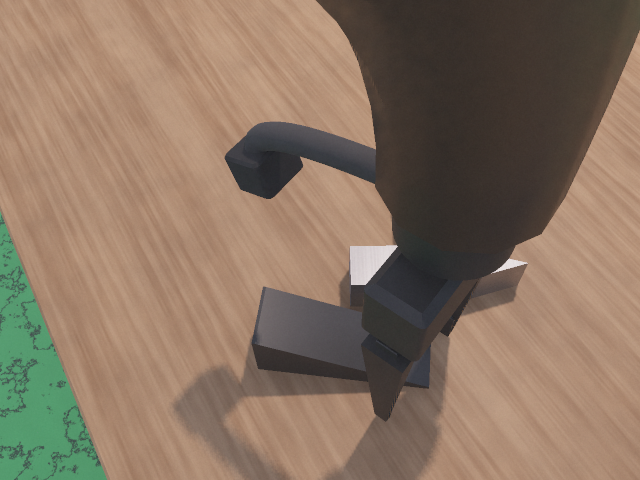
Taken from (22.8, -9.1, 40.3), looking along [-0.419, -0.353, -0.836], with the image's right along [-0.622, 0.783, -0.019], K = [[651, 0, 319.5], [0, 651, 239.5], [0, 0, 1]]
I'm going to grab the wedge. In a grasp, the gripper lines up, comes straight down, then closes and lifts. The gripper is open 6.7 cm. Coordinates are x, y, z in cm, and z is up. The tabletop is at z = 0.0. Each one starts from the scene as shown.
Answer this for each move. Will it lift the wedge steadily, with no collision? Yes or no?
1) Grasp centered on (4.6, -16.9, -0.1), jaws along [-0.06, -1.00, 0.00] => No
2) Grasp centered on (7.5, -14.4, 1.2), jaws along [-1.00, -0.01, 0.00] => No
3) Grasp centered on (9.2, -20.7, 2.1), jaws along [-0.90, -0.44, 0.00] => Yes
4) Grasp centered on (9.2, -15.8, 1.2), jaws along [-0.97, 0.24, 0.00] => No
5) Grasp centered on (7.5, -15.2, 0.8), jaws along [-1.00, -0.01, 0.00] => No
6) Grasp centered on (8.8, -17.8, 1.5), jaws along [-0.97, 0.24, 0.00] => No
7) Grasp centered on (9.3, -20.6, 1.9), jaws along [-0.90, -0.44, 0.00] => Yes
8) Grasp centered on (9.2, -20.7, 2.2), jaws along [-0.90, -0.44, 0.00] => Yes
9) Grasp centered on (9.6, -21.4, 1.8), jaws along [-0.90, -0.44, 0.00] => Yes
